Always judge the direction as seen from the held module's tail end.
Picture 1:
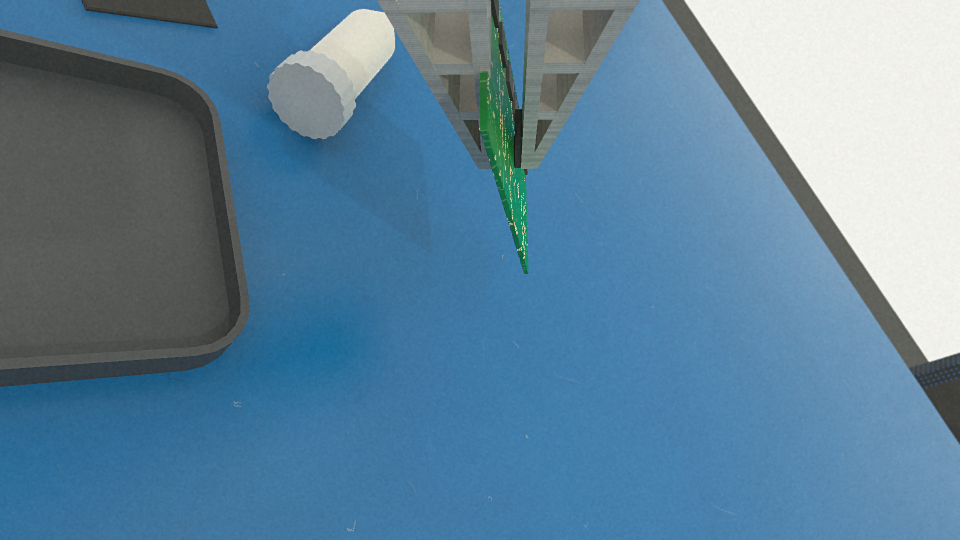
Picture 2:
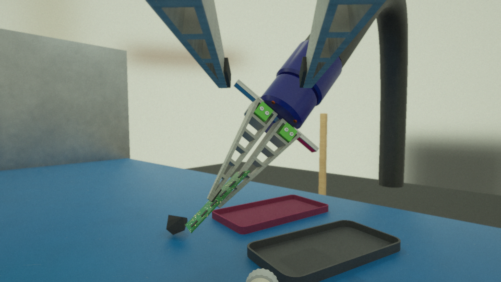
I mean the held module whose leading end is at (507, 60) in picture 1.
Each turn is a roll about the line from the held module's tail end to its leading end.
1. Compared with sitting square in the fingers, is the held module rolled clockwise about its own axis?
No
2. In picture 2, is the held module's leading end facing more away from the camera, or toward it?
Toward
